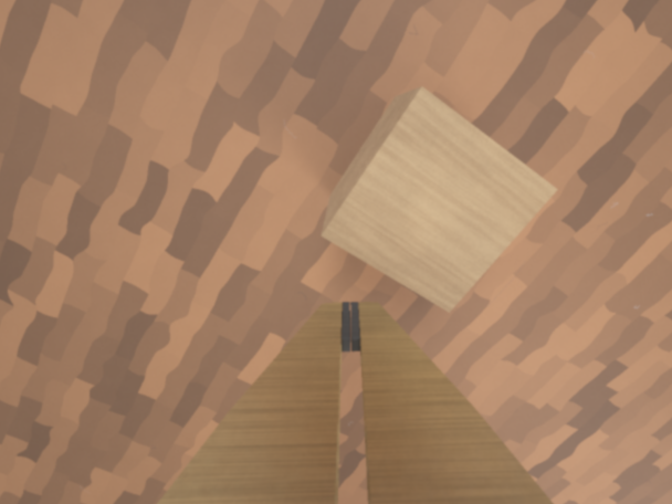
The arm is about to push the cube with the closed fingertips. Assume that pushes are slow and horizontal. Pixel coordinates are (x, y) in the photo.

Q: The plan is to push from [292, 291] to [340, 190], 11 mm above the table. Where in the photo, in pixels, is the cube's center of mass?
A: [419, 193]

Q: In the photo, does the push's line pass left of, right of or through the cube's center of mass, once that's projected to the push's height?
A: Left of it

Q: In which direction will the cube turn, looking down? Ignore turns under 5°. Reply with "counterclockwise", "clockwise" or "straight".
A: clockwise
